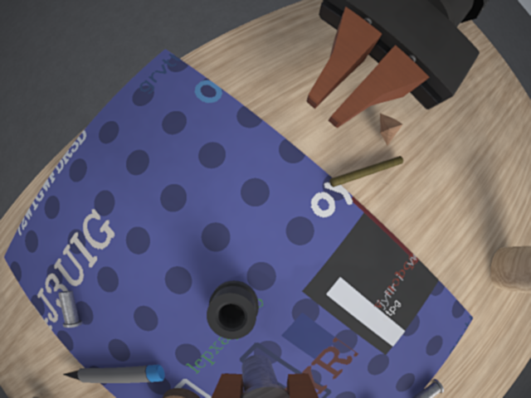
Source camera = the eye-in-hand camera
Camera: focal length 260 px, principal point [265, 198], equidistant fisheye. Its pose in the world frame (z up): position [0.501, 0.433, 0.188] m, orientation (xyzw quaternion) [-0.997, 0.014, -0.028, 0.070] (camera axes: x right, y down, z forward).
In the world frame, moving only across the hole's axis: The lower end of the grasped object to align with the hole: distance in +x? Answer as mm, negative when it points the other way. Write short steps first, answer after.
Move right ≈ -14.4 mm, along [0.99, -0.12, 0.00]
Move away from the camera ≈ -8.1 mm, along [-0.12, -0.99, 0.00]
x: -14.4 × 0.99 + -8.1 × -0.12 = -13.3 mm
Final answer: -13.3
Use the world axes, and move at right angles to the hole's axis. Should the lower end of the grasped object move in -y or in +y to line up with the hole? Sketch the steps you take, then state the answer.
Move right ≈ -14.4 mm, along [0.99, -0.12, 0.00]
Move away from the camera ≈ -8.1 mm, along [-0.12, -0.99, 0.00]
y: -14.4 × -0.12 + -8.1 × -0.99 = 9.7 mm
Final answer: +y
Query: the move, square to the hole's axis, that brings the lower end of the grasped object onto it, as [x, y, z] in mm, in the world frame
[-13.3, 9.8, 0.0]
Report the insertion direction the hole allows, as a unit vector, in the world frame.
[0.00, 0.00, -1.00]
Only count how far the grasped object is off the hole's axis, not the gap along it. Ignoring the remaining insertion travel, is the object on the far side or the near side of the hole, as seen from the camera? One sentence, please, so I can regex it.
It is on the far side.
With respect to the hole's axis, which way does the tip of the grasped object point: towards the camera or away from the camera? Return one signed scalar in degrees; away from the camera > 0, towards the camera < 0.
-2
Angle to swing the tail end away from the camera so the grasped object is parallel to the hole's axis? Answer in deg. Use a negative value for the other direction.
-2
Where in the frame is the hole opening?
[231, 316]
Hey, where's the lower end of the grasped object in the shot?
[256, 367]
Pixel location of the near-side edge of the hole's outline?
[232, 304]
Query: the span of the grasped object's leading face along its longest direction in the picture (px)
30 px
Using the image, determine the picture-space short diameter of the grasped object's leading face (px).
24 px
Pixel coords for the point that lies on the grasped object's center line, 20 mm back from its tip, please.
[262, 394]
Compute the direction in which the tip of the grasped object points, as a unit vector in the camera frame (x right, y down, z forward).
[-0.14, 0.10, 0.99]
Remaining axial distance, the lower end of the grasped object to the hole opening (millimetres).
43.9 mm
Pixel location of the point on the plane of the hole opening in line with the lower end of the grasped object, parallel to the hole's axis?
[255, 331]
